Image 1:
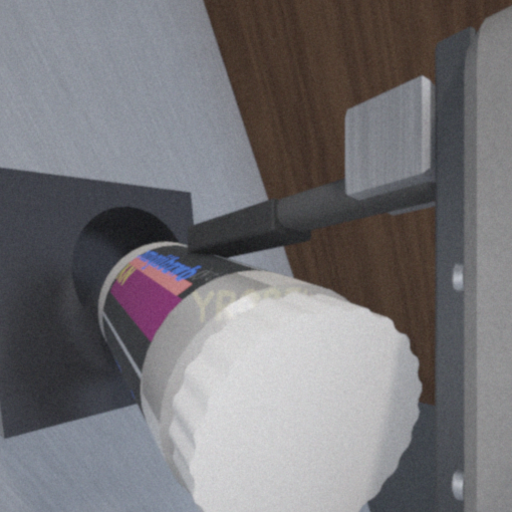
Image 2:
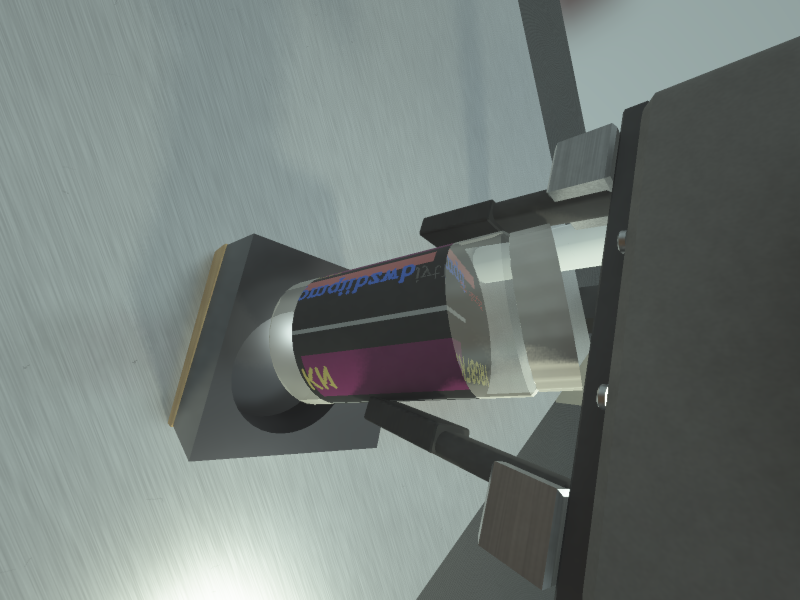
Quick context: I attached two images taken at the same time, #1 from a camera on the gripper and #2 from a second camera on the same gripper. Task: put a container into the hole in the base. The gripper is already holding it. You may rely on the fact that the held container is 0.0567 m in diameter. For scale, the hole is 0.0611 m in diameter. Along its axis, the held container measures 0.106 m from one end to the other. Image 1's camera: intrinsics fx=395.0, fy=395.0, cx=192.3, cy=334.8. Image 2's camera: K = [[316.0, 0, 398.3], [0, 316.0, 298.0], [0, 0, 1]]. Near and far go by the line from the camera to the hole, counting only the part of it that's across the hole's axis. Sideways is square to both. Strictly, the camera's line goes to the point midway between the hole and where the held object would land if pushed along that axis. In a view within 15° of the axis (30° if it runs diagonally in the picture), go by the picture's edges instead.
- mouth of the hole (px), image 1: (136, 274)
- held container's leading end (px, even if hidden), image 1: (163, 308)
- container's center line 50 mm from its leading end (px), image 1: (207, 345)
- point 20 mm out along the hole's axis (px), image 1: (160, 268)
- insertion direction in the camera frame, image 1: [-0.62, 0.00, 0.78]
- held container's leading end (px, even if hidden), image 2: (315, 341)
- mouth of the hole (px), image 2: (297, 371)
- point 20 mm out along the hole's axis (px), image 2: (315, 379)
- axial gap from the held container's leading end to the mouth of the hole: 15.7 mm
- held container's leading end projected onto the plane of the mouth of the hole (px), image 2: (300, 337)
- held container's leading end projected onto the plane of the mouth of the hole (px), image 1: (144, 309)

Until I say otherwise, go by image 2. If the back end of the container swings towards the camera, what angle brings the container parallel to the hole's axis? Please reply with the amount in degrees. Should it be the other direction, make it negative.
16

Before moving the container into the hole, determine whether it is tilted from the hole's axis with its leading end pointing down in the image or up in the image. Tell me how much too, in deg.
down, 18 degrees

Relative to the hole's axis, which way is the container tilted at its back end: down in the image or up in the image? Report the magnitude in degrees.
up, 18 degrees

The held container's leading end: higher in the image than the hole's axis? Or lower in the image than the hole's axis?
higher
